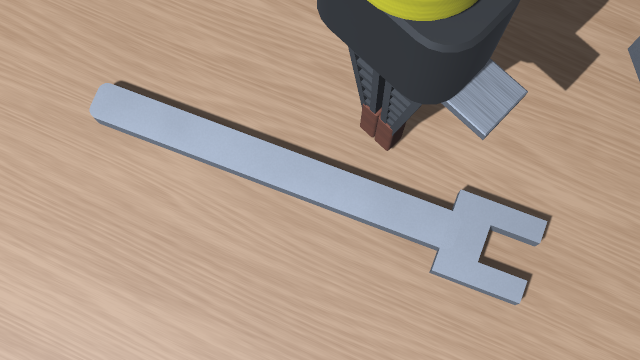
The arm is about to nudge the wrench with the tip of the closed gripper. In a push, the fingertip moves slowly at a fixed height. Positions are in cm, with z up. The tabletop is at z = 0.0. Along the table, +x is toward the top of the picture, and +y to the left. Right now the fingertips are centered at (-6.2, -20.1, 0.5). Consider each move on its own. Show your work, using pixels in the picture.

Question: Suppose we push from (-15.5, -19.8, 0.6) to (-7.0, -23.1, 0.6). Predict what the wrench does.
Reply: Center of mass: (329, 187)
Path: (378, 335) to (447, 146)
Looking along the push, its line passes 4.4 cm right of the center of mass.
Pushing on the right turns it counterclockwise.
Answer: It slides, and turns counterclockwise by about 25° (seen from above).

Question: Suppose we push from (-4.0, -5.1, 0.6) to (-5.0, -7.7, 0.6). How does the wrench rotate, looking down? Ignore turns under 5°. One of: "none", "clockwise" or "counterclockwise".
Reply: Center of mass: (329, 187)
Path: (60, 86) to (115, 107)
The line of the push goes through the center of mass.
That leaves almost no lever to turn it.
Answer: none
